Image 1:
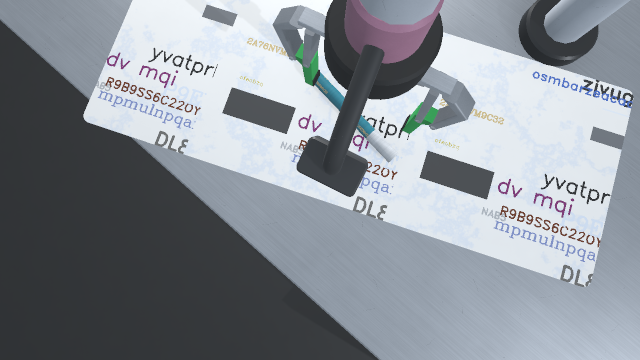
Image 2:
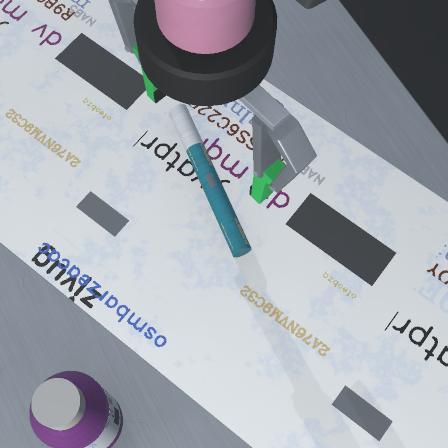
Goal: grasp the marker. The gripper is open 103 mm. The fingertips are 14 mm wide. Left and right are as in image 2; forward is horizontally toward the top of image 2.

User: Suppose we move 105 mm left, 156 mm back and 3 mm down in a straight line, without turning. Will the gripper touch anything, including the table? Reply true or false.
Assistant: true
